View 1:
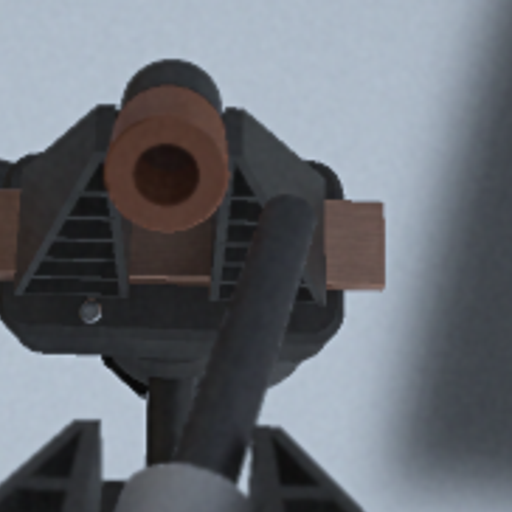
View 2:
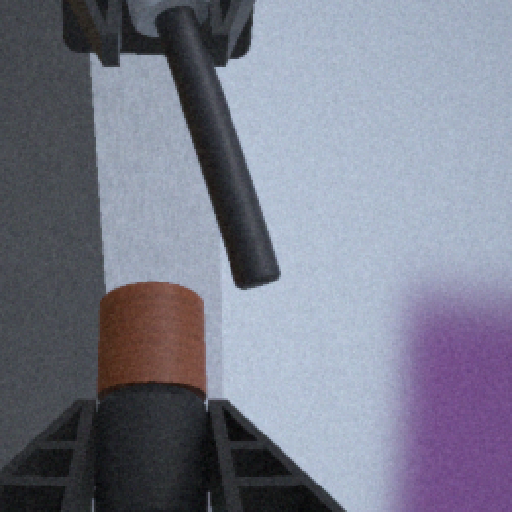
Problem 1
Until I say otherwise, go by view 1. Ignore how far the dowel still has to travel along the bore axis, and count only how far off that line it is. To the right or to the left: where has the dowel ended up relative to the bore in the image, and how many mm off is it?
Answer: To the right, 16.5 mm
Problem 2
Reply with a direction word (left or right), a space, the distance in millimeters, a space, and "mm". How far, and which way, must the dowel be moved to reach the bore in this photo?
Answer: left 16.5 mm
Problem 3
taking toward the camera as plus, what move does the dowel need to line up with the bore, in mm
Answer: +6.7 mm
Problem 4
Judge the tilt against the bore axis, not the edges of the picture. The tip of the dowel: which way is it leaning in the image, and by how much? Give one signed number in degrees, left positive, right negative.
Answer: -17°
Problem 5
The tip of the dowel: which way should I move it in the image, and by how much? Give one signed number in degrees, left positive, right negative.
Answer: 17°
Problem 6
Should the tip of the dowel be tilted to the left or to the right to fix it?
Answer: The tip should be tilted to the left.
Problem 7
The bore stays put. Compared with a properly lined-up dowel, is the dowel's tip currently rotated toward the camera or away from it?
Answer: The tip is rotated 15° toward the camera.
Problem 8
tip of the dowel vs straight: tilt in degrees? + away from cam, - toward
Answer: -15°
